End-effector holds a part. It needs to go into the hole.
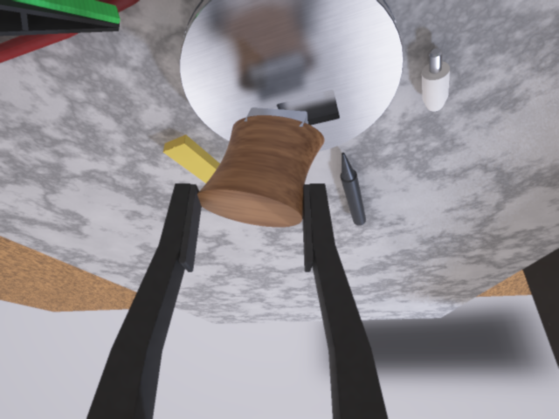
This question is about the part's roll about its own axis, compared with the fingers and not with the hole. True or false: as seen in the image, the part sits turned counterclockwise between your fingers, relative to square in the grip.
True
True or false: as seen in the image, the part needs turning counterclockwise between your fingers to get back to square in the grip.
False
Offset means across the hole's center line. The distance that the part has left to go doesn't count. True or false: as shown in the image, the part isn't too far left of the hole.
False
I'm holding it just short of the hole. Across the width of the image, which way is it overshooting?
To the left.
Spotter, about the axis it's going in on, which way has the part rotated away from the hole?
Clockwise
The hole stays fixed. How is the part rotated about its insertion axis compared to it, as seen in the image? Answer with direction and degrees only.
clockwise 11.1 degrees
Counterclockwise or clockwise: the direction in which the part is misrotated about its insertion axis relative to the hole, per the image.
clockwise
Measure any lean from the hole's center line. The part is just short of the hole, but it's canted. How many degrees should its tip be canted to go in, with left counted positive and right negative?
+15.3°
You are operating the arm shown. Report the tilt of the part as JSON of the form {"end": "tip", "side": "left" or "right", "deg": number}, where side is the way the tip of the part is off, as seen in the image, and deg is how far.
{"end": "tip", "side": "right", "deg": 15.3}
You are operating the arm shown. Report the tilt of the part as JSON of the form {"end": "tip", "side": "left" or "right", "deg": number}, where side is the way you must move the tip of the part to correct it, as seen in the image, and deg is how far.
{"end": "tip", "side": "left", "deg": 15.3}
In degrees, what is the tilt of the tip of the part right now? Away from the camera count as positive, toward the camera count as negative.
+7.2°
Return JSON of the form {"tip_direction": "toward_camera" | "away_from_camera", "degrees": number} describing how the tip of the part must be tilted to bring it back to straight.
{"tip_direction": "toward_camera", "degrees": 7.2}
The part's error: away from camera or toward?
Toward the camera.
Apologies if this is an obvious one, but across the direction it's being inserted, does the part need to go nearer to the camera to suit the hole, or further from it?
further
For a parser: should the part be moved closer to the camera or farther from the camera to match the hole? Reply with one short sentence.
It should be moved farther from the camera.
